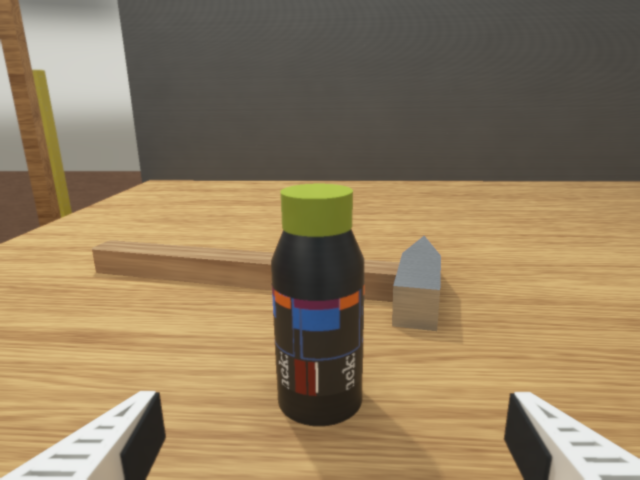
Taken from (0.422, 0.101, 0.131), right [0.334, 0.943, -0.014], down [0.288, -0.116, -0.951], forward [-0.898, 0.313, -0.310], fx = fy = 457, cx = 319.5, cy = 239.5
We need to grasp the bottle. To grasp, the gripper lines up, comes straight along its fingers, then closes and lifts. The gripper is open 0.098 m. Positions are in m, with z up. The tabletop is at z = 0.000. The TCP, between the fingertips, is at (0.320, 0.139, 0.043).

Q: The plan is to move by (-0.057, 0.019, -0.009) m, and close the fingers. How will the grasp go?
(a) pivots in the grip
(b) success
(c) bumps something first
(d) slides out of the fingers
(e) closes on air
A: b
